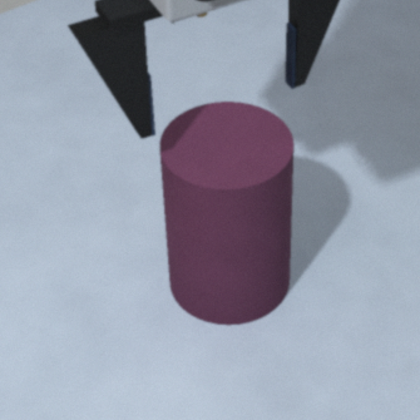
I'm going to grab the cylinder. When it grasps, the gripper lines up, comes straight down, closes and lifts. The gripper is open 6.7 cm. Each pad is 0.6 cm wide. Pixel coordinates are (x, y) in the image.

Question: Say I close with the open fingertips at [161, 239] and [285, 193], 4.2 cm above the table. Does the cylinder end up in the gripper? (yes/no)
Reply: yes
